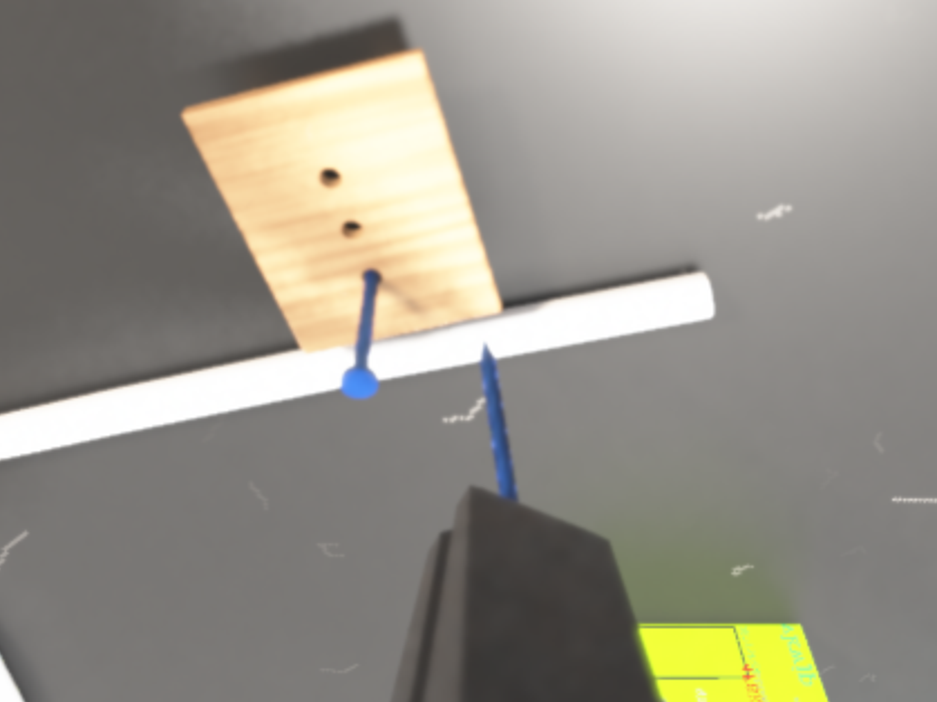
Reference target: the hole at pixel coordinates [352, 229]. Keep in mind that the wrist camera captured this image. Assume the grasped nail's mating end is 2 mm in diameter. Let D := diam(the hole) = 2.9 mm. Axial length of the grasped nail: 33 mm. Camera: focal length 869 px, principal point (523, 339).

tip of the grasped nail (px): (484, 339)
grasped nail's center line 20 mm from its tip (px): (505, 473)
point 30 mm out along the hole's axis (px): (326, 384)
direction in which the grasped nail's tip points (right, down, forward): [-0.15, -0.75, 0.64]
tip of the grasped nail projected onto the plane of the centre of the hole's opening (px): (481, 288)
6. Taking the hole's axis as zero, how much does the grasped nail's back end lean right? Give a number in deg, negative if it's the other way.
6.0
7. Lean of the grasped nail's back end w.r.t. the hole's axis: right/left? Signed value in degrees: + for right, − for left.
6.0
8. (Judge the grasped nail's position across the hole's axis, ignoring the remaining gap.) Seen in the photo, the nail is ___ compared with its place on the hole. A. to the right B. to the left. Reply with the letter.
A
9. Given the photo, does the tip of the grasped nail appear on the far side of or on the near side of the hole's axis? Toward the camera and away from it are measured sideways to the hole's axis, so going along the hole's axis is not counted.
far side
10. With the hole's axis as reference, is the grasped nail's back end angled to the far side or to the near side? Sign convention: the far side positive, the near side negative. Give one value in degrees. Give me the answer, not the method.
10.3
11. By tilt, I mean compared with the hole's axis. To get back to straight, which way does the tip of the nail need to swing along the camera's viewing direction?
Away from the camera
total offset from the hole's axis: 19 mm
